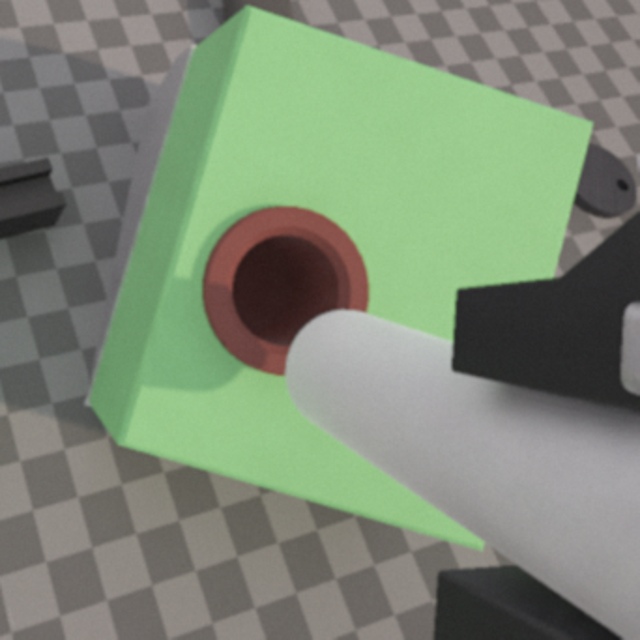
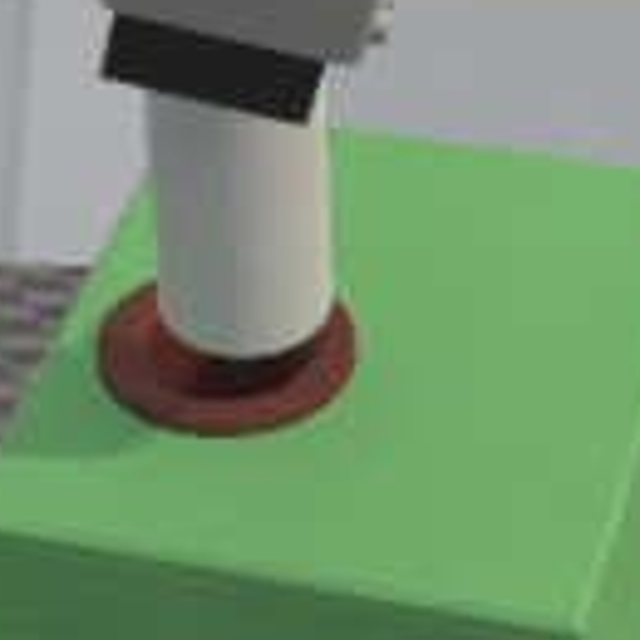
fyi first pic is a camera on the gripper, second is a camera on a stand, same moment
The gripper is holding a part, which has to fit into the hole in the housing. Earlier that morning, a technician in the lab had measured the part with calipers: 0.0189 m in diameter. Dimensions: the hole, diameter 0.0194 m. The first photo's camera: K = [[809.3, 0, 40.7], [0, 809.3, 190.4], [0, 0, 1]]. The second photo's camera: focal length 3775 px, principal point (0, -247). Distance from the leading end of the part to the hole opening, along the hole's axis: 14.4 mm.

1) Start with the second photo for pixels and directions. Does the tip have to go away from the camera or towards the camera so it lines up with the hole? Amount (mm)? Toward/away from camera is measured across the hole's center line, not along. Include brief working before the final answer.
The second photo: tip at (244, 297), hole at (225, 338)
The first photo: tip at (344, 371), hole at (289, 290)
Let g be the gap along the axis, d the offset away from the second photo's camera, and s the offset to the right in the second photo
s ≈ 2.4 mm
In the second photo it looks 4.3 mm out along the axis: 0.79 g + 0.62 d = 4.3
In the first photo it looks 10.6 mm across the axis (down is positive): -0.98 d - 0.22 s = 10.6
Solving: g = 14.4 mm, d = -11.4 mm
So: away, 11.4 mm

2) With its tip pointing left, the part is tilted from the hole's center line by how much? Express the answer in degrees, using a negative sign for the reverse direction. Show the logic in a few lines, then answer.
Tip at (244, 297)
20 mm back along its center line: (236, 153)
If it were straight, that would be at (235, 146)
The difference has a component of 1.2 px right
At about 9.45 px/mm, that's 1.2 / 9.45 = 0.1 mm
Its rear end leans asin(0.1 / 20) = 0° that way
So: 0

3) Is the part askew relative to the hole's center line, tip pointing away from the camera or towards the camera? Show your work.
If it were straight, the part would be seen about 52° from end-on
It's seen about 49° from end-on
Its rear end leans 52 - 49 = 3° towards the camera, so its tip points away from the camera
So: away

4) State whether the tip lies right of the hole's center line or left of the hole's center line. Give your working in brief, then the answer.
Tip at (244, 297), hole at (225, 338)
Gap along the axis ≈ 14.4 mm
Pushed straight in, it lands at (251, 401)
Its miss has a component of 21.7 px right
Scale that way ≈ 8.95 px/mm
Offset = 21.7 / 8.95 = 2.4 mm
So: right

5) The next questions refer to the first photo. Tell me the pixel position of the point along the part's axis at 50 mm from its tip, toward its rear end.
(596, 496)

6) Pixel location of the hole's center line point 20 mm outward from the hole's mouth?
(342, 300)

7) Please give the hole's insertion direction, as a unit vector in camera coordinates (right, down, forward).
[-0.09, 0.05, 0.99]

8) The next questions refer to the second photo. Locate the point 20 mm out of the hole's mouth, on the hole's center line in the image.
(215, 194)

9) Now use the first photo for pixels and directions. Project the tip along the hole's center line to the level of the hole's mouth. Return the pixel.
(306, 356)

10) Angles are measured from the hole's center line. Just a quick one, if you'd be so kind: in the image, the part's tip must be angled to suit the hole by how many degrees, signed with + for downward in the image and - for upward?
+3°

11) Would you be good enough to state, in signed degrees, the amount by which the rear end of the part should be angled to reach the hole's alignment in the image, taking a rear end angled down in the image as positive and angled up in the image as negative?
-3°
